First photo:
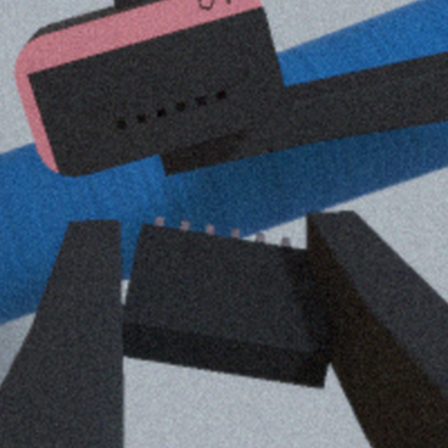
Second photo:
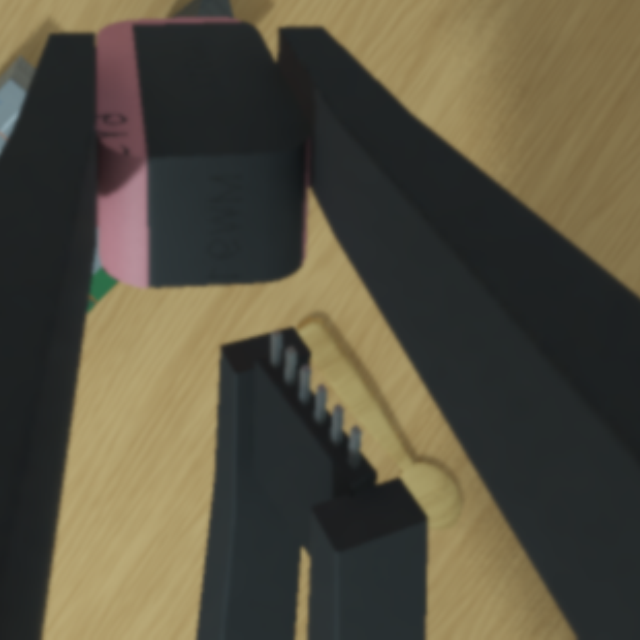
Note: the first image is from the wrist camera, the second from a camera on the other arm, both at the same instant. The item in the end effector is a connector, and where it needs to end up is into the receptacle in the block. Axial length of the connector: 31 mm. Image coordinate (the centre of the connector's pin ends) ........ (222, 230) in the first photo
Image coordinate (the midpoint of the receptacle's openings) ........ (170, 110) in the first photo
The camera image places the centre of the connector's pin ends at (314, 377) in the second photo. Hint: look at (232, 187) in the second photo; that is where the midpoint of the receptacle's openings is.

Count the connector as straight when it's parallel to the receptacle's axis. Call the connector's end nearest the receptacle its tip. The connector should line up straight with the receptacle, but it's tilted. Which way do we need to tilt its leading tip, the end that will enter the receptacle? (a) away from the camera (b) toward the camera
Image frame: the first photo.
a
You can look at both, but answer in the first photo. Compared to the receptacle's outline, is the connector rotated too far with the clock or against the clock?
with
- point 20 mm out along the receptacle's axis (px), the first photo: (179, 140)
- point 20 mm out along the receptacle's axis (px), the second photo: (230, 315)
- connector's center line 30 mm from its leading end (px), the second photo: (306, 524)
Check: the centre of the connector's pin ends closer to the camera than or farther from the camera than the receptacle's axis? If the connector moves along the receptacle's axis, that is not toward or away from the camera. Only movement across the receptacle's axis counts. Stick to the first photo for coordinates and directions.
farther
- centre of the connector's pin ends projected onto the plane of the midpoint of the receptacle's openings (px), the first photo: (202, 171)
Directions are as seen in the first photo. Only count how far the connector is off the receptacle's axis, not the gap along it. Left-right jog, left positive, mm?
2 mm
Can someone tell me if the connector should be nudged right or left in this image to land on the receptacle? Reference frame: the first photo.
It should be nudged left.
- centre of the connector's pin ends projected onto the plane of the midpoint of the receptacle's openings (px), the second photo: (321, 193)
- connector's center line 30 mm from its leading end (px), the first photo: (222, 349)
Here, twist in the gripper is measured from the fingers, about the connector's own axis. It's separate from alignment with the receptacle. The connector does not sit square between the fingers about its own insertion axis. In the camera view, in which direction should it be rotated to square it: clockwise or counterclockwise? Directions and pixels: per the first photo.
Counterclockwise
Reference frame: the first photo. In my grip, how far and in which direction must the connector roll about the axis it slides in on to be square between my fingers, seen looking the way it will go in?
9° counterclockwise
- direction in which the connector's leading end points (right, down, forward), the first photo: [0.05, -0.23, 0.97]
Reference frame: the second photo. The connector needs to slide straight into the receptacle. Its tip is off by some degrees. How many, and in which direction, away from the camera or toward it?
8 degrees, toward the camera.
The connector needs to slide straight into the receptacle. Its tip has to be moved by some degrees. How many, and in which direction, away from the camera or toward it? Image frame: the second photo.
8 degrees, away from the camera.
